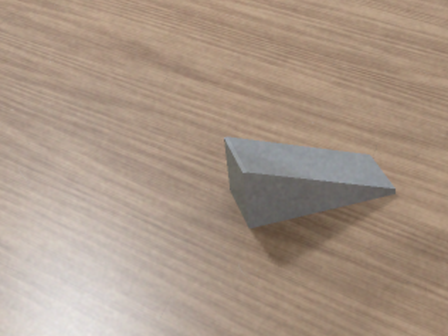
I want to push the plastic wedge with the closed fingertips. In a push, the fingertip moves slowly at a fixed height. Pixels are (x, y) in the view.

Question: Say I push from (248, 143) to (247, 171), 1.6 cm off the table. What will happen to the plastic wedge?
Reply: It slides, and turns counterclockwise by about 20° (seen from above).
